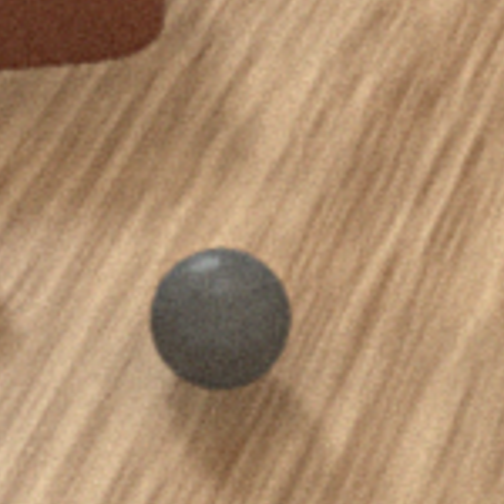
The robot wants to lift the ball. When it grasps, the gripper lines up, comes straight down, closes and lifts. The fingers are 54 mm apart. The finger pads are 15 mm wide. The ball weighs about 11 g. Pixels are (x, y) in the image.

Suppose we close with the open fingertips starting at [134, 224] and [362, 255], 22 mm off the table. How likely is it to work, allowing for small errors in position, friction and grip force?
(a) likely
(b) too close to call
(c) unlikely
c
